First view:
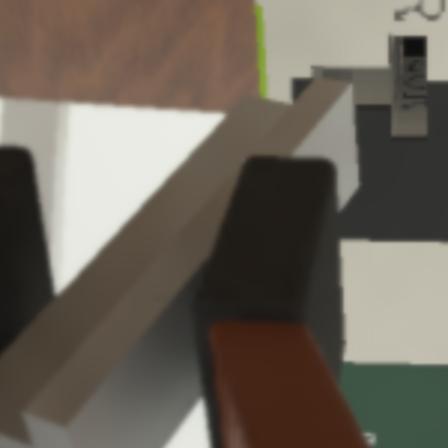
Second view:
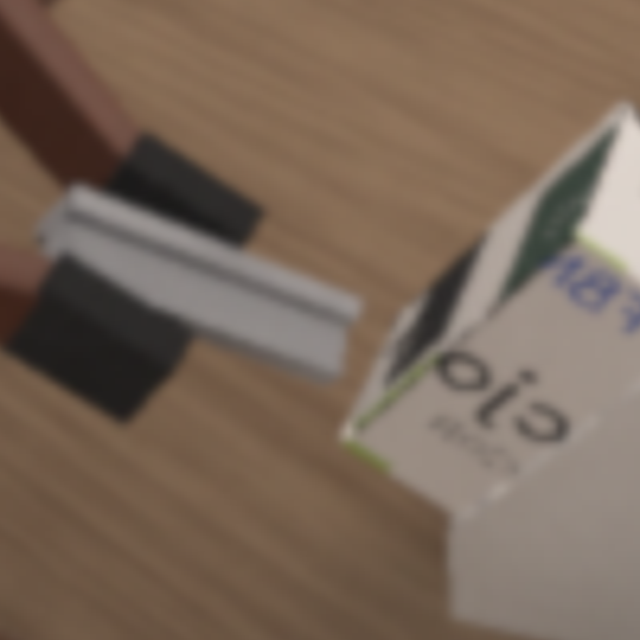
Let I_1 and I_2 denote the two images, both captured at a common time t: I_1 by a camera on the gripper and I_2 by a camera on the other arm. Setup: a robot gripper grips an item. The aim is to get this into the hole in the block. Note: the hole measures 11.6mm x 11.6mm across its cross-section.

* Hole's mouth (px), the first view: x=369, y=88
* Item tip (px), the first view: x=300, y=124
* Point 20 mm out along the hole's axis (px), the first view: x=349, y=184
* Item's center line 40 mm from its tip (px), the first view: x=64, y=402
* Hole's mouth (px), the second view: x=402, y=351
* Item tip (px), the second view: x=336, y=347
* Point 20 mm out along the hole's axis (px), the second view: x=292, y=280
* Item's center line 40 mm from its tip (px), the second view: x=92, y=254
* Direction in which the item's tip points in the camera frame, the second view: [0.77, 0.37, 0.52]
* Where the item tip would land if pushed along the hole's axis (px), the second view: x=388, y=380
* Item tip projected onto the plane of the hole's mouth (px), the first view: x=313, y=83
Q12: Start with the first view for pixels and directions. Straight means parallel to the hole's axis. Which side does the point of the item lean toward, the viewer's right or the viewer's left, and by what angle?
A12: The viewer's right, 16.5°
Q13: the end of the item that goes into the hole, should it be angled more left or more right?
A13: left
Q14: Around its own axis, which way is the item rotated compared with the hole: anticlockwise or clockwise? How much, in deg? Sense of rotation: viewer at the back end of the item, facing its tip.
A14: 0.0 degrees
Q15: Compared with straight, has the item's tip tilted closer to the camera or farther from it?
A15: Closer to the camera.
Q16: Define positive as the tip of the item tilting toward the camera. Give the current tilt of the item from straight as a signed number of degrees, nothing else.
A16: 11.9
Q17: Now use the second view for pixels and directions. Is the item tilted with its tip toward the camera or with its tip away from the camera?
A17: It's tilted 17.4° with its tip away from the camera.
